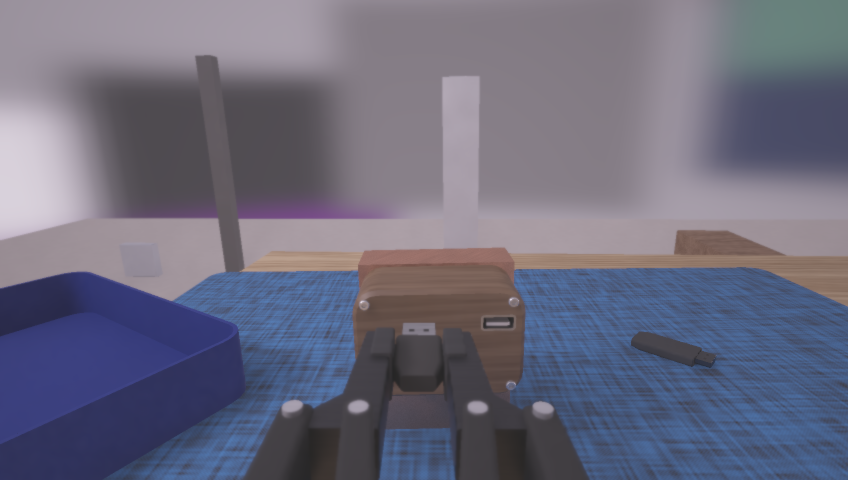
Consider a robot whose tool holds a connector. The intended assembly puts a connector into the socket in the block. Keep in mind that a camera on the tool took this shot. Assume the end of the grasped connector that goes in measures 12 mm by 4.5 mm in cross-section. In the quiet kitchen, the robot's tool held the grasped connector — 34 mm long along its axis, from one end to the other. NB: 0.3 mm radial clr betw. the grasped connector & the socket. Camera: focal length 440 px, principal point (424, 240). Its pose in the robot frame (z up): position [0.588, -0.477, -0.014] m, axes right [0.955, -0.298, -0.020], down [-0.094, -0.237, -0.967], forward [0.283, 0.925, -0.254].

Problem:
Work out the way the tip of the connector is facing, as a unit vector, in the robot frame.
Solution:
[0.30, 0.95, 0.04]
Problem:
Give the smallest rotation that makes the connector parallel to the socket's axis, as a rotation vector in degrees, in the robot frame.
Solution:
[-2, 1, 0]
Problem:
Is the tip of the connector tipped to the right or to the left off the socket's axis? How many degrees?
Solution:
Right, 1 deg
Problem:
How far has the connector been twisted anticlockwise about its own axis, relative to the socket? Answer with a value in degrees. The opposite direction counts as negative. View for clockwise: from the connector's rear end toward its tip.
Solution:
-2
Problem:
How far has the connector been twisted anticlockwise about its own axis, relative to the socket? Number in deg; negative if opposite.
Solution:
-2
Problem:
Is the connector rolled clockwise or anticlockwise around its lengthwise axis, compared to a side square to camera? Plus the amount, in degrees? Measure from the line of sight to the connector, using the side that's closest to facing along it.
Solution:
0 deg
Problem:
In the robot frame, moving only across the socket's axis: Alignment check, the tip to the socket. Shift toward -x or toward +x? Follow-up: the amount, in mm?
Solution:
+x, 31.1 mm
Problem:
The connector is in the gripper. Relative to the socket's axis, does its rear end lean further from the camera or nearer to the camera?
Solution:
Further
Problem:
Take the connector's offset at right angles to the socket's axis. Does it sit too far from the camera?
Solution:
No.
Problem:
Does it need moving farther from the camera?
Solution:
Yes.
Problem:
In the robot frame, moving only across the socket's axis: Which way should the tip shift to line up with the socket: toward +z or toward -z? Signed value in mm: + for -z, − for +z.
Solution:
6.5
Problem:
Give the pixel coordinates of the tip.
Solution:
(419, 328)
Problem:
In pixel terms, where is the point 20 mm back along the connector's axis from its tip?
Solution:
(418, 357)
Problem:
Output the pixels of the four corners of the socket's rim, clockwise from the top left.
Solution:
(483, 317), (513, 316), (513, 328), (483, 328)
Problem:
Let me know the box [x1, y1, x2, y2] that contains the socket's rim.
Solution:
[483, 316, 513, 328]
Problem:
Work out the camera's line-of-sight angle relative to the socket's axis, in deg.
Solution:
27 deg
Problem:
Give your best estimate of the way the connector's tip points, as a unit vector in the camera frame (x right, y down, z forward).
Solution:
[0.00, -0.30, 0.96]
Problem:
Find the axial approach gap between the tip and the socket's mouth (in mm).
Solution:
16.5 mm
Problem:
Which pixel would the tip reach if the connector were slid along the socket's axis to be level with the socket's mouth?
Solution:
(419, 309)
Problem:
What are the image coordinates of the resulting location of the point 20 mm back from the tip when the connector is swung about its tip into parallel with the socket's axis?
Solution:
(418, 355)
